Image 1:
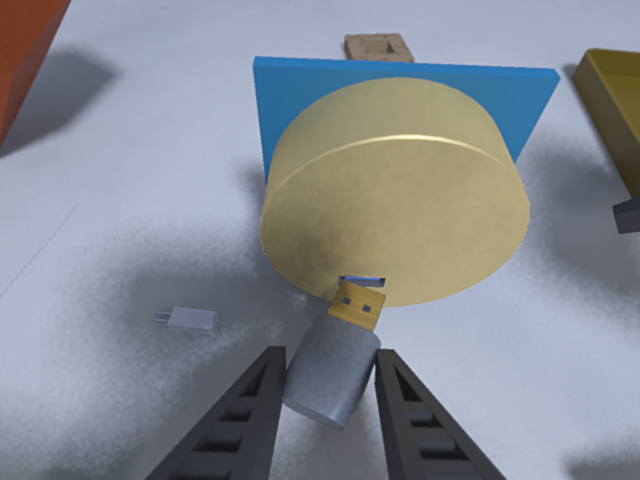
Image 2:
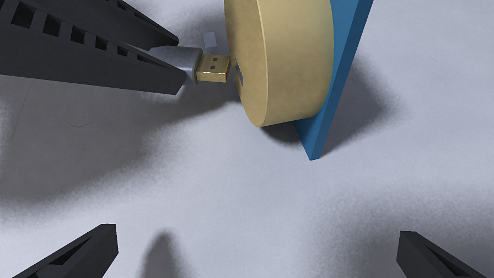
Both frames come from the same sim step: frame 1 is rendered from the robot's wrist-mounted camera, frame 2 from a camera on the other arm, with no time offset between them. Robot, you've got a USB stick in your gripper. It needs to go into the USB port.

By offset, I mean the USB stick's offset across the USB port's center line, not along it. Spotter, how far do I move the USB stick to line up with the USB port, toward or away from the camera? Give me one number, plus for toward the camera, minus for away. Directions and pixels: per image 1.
-2 mm
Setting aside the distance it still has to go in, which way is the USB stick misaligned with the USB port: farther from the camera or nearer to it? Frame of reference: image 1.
Nearer
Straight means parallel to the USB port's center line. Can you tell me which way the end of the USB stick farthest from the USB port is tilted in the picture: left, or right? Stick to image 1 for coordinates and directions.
Left
